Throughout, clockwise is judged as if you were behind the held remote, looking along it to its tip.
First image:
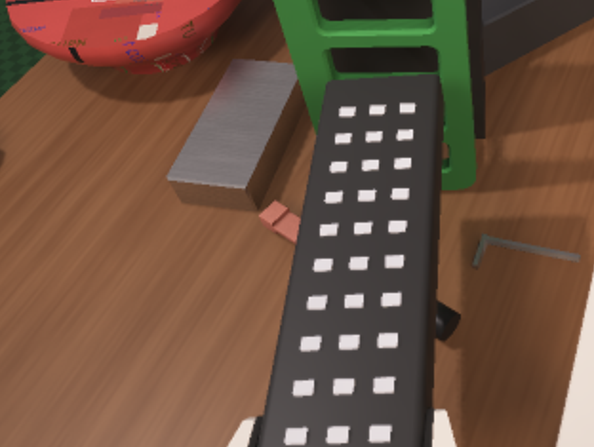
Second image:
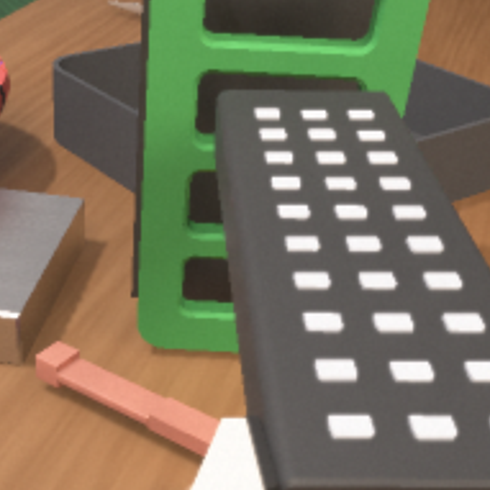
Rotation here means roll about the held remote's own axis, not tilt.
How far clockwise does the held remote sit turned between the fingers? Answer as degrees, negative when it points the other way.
0
